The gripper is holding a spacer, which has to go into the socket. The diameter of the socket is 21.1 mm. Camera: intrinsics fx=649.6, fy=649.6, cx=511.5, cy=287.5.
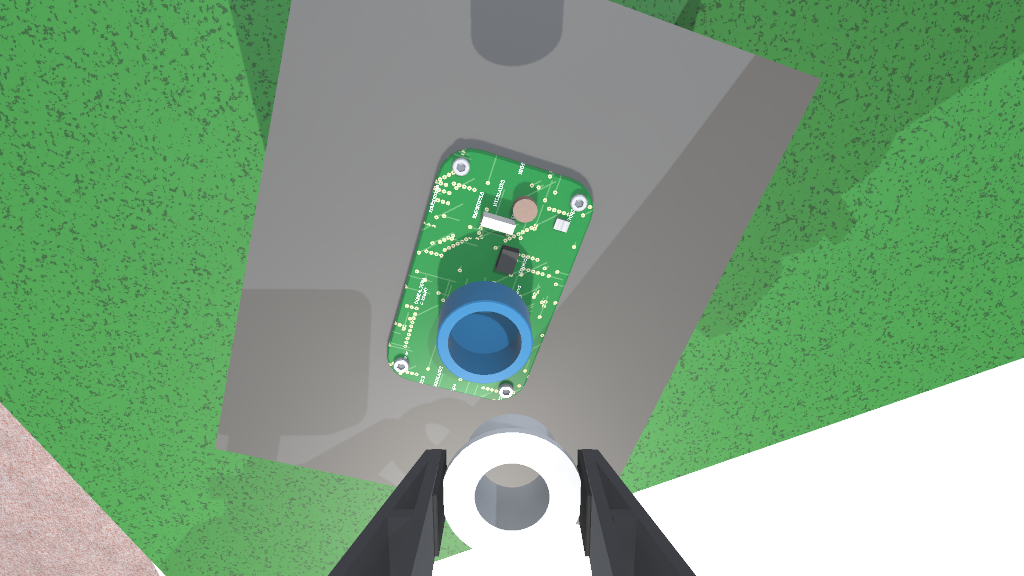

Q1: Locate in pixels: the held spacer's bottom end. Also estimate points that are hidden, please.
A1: [512, 457]

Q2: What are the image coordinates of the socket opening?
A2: [484, 343]

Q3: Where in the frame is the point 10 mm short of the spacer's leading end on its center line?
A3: [512, 480]

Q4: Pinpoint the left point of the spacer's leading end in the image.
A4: [465, 459]

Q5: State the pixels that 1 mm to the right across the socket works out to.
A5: 3.5

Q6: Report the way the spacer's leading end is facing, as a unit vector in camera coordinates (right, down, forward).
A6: [0.00, -0.23, 0.97]

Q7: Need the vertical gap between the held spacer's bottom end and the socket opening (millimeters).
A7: 46.7

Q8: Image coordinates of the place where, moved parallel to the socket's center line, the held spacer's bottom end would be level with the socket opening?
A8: [503, 348]

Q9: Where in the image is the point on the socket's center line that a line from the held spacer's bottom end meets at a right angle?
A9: [487, 451]

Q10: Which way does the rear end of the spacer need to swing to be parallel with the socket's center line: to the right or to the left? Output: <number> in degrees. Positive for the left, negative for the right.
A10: -2

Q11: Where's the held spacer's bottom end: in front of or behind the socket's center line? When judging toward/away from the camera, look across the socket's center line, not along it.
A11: Behind

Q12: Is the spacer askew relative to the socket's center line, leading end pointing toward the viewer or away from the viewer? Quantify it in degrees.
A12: 12 degrees away

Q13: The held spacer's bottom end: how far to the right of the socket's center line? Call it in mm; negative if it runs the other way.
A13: +5.3

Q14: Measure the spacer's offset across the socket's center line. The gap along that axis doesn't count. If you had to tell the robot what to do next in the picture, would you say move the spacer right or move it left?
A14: I'd say move it left.
